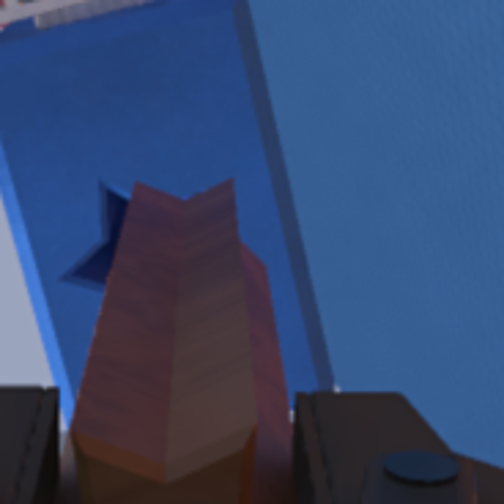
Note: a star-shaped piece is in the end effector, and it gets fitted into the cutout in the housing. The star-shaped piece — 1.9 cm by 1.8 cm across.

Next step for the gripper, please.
Turn the star-shaped piece 7° clockwise, as seen from its back end. Move the star-shaped piece 4.8 mm left and 4.5 mm toward the bottom of the picture. Then guide it straight in.

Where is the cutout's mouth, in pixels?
(150, 258)

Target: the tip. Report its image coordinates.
(187, 243)

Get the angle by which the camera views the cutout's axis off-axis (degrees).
15°

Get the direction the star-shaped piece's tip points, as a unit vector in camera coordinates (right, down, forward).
[-0.01, -0.25, 0.97]

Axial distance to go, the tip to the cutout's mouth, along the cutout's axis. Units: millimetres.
Hard to tell when looking along the axis: probably 0 to 17 mm. A side view would settle it.

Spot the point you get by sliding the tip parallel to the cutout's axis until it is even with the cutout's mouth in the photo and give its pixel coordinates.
(187, 223)
